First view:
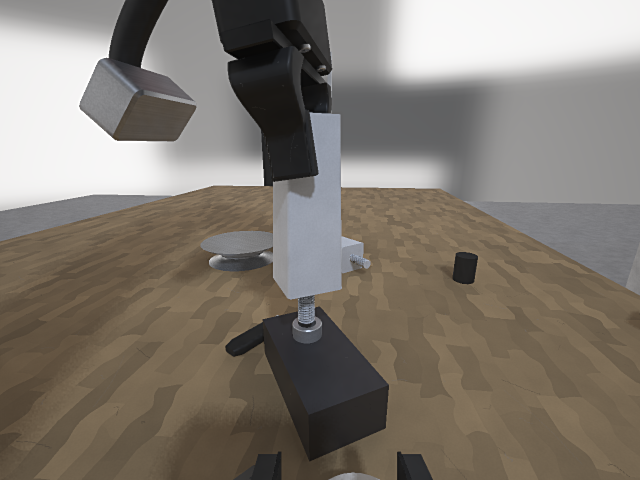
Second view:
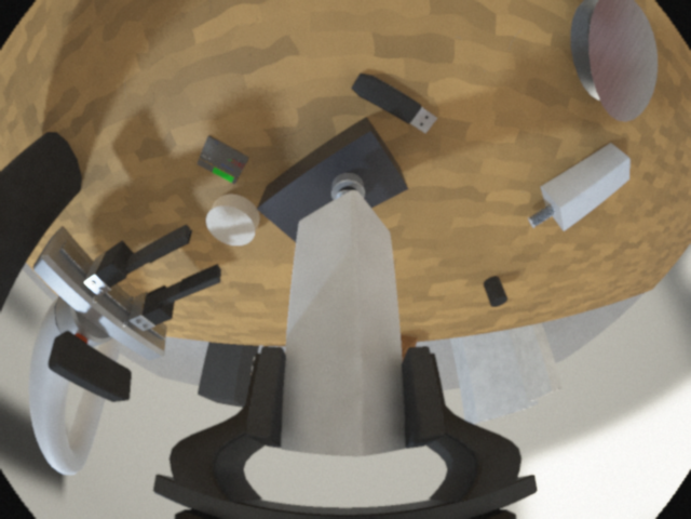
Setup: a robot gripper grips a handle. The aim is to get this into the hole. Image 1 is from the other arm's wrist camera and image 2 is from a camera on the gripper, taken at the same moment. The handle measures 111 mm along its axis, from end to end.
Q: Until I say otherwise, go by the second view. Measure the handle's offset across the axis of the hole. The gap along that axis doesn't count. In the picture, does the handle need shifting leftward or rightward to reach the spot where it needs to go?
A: It needs shifting rightward.
